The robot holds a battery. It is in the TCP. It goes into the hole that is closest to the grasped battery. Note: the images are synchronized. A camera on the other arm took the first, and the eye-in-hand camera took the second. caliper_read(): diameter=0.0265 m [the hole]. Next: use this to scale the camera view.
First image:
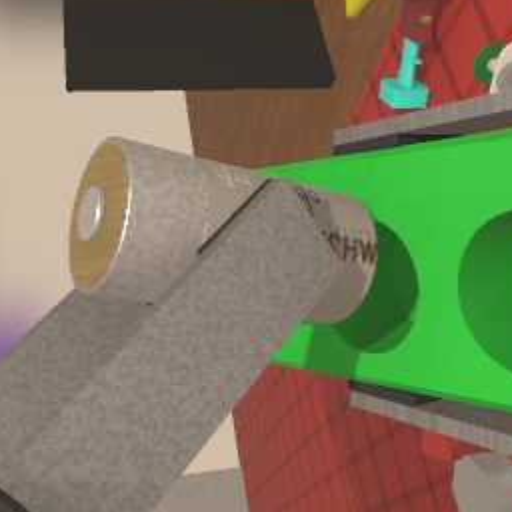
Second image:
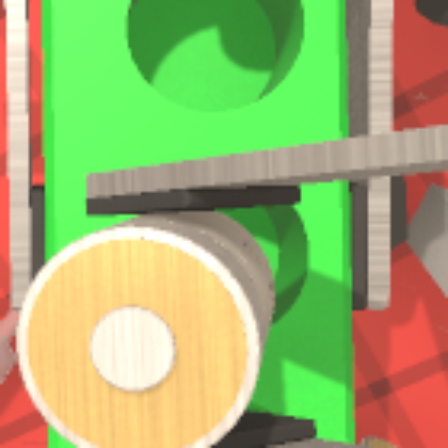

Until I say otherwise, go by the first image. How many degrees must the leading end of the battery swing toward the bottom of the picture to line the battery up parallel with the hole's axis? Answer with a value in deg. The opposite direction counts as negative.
-13

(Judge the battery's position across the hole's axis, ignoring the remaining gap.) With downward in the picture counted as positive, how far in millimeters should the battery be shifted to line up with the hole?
+6.1 mm

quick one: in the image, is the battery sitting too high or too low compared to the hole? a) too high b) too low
a

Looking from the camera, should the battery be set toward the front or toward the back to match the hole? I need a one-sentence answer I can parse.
It should be set toward the front.

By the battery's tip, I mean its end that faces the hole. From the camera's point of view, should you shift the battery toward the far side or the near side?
The near side

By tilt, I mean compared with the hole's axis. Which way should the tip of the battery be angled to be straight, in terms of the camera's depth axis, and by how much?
Away from the camera, 3°

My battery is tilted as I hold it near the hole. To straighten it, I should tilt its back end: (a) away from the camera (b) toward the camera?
b
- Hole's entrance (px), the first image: (364, 285)
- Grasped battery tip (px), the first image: (333, 257)
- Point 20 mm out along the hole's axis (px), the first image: (286, 296)
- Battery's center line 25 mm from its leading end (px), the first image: (226, 238)
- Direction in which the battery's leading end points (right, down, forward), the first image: [0.83, 0.18, 0.52]
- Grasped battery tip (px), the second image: (183, 291)
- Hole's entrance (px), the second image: (218, 254)
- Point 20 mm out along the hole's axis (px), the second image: (240, 256)
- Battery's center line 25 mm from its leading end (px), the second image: (162, 315)
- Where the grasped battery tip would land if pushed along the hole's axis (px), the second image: (181, 290)
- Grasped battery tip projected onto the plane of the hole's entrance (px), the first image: (343, 256)

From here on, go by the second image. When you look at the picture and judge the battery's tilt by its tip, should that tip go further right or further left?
The tip should go further left.

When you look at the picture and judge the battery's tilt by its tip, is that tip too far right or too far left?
The tip is too far right.

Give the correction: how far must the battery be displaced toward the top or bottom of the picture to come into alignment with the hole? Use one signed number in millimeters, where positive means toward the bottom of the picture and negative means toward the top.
-5.5 mm

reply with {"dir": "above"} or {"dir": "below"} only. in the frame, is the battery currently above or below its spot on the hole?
{"dir": "below"}
